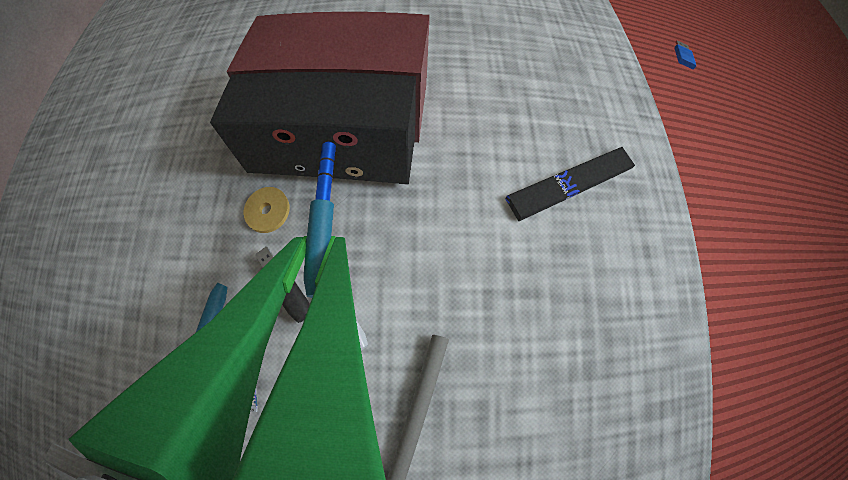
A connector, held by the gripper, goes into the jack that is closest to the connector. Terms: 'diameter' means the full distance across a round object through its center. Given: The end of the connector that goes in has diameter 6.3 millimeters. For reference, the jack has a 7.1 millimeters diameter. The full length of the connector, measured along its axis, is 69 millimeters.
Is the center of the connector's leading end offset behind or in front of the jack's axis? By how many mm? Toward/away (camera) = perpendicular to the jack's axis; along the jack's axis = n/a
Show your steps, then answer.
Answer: Tip at (329, 144), jack at (345, 139)
Gap along the axis ≈ 8.0 mm
Pushed straight in, it lands at (332, 130)
Its miss has a component of 6.0 px toward the viewer
Scale that way ≈ 1.16 px/mm
Offset = 6.0 / 1.16 = 5.2 mm
So: 5.2 mm in front
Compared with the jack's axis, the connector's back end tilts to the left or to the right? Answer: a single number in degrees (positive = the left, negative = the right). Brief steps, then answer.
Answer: Tip at (329, 144)
50 mm back along its center line: (318, 250)
If it were straight, that would be at (305, 249)
The difference has a component of 12.5 px to the right
At about 2.46 px/mm, that's 12.5 / 2.46 = 5.1 mm
Its back end leans asin(5.1 / 50) = 6° that way, so its tip points to the left
So: -6
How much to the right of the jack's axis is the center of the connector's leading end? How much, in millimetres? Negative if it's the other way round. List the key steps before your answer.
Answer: Tip at (329, 144), jack at (345, 139)
Gap along the axis ≈ 8.0 mm
Pushed straight in, it lands at (332, 130)
Its miss has a component of 14.3 px to the left
Scale that way ≈ 2.11 px/mm
Offset = 14.3 / 2.11 = 6.8 mm
So: -6.8
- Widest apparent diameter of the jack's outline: 15 px
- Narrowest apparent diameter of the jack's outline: 8 px
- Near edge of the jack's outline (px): (346, 135)
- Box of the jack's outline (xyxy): [338, 134, 352, 143]
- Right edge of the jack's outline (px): (352, 140)
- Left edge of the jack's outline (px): (338, 137)
